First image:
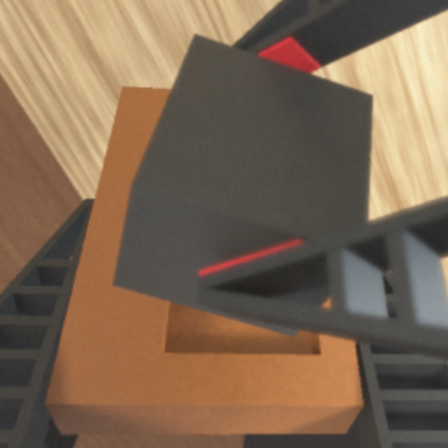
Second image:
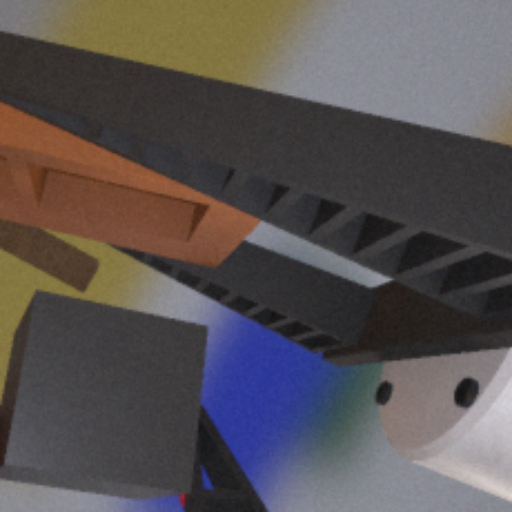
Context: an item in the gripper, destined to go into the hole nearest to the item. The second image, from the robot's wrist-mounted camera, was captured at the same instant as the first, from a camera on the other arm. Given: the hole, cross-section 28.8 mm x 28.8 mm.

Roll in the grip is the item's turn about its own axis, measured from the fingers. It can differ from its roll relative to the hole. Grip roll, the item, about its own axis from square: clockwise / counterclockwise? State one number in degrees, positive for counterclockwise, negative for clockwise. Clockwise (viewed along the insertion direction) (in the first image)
-11.7
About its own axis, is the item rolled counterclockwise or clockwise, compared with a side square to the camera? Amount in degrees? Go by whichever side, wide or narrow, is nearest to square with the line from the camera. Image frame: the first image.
9.4 deg counterclockwise
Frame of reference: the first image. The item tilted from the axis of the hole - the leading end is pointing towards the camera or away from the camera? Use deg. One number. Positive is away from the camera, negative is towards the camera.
3.3
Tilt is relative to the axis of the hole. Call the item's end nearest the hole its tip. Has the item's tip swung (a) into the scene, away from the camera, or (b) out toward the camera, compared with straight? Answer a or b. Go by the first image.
a
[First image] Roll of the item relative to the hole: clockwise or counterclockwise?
clockwise
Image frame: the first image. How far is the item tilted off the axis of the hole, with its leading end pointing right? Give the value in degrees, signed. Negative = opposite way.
-11.5
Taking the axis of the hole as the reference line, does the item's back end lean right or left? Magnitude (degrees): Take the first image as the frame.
11.5 deg right
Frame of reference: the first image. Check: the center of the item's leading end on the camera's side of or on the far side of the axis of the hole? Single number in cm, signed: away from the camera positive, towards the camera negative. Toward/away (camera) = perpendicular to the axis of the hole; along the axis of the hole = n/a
-0.3
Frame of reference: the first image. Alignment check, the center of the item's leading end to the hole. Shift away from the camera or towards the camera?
away
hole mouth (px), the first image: (242, 281)
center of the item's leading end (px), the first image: (224, 232)
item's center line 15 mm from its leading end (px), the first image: (248, 181)
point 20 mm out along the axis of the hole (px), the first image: (249, 222)
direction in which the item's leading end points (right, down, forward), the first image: [-0.29, 0.62, 0.73]
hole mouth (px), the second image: (115, 207)
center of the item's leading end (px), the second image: (104, 330)
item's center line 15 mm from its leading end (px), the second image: (91, 415)
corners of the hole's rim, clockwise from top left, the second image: (26, 162), (210, 205), (186, 242), (39, 208)
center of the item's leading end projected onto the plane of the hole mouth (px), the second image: (129, 216)
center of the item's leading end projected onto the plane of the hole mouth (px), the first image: (220, 293)
